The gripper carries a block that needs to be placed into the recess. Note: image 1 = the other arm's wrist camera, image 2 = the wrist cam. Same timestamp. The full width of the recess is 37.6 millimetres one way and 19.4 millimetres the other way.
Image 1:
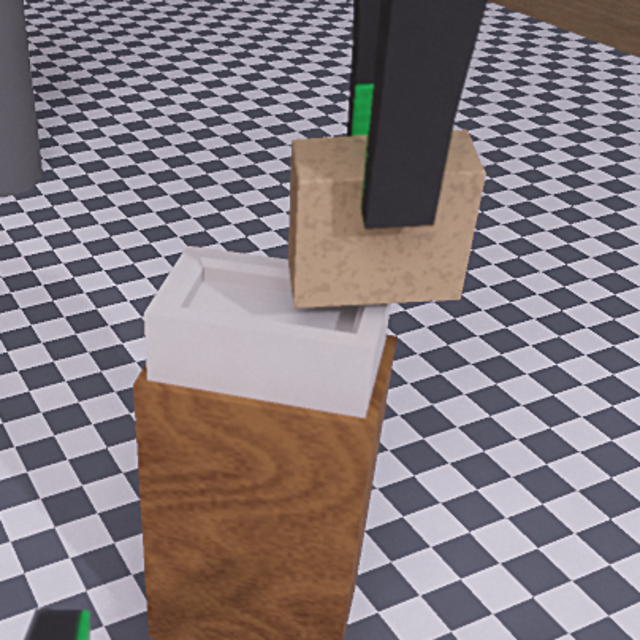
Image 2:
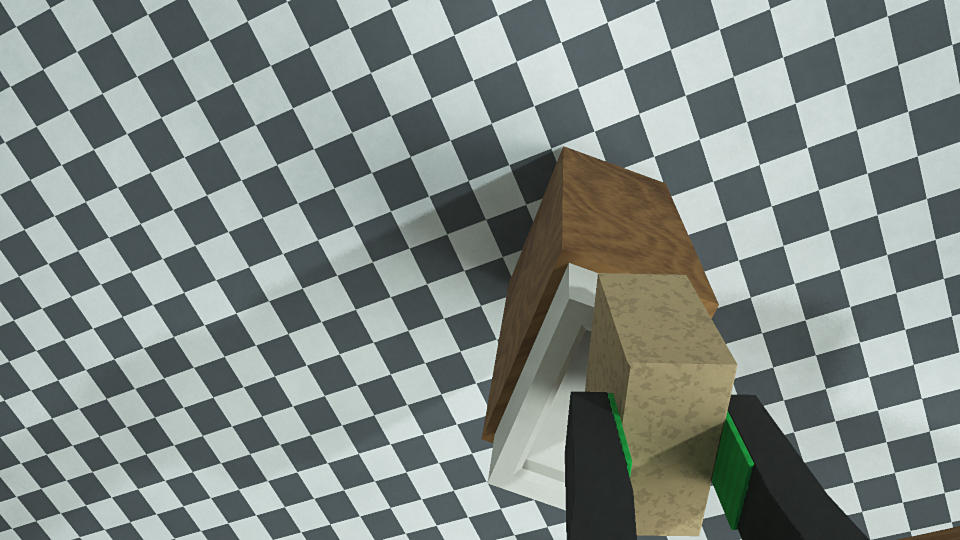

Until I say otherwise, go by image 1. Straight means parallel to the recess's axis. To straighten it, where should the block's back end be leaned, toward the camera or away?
It should be leaned away from the camera.

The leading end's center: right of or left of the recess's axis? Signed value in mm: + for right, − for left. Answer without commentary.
+20.7

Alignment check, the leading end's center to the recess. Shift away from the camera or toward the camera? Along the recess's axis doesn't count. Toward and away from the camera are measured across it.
Away

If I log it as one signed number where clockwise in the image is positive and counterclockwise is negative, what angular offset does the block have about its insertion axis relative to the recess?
-17°
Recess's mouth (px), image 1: (273,293)
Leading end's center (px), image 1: (371,281)
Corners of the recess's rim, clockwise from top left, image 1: (204,260), (365,283), (350,329), (178,303)
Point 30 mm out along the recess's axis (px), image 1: (281,160)
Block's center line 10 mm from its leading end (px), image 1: (375,241)
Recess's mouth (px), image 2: (595,421)
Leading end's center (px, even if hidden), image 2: (630,352)
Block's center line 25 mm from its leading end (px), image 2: (660,438)
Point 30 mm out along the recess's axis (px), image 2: (602,525)
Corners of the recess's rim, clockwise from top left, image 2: (586,333), (677,365), (603,500), (521,472)
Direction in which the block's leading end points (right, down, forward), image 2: [0.00, -0.45, 0.89]
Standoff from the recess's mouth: 5.2 mm
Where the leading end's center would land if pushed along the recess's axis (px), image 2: (628,339)
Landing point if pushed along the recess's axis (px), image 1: (368,303)
